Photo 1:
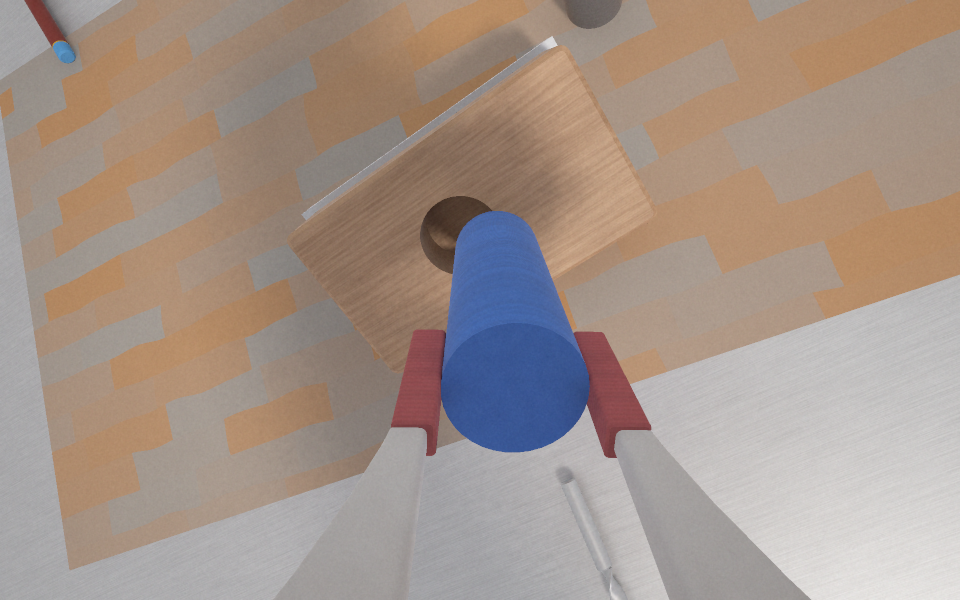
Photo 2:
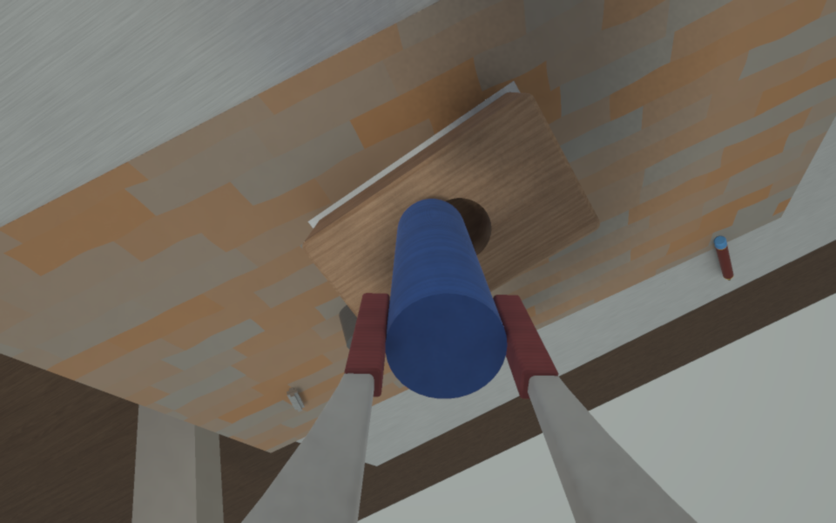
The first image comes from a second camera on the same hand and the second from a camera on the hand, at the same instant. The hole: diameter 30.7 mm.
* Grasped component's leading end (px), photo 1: (496, 251)
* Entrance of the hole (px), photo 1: (460, 236)
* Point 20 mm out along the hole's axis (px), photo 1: (459, 252)
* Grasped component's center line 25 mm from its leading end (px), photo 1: (499, 274)
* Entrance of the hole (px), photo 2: (458, 230)
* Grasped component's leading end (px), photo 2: (431, 232)
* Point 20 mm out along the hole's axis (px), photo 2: (462, 244)
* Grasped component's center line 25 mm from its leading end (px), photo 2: (433, 251)
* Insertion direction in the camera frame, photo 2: [-0.01, -0.37, 0.93]
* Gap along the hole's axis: 10.8 mm
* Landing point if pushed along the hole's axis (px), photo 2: (430, 225)
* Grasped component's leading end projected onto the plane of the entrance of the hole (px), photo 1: (495, 243)
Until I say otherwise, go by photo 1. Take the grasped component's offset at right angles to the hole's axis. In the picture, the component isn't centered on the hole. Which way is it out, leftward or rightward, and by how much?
Rightward, 13.0 mm
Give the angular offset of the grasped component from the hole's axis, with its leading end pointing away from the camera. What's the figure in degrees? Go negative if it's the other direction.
0.0
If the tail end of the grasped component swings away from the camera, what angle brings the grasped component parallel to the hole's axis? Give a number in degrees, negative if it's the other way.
0.0
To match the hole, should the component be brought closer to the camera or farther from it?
Closer
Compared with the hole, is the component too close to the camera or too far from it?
Too far
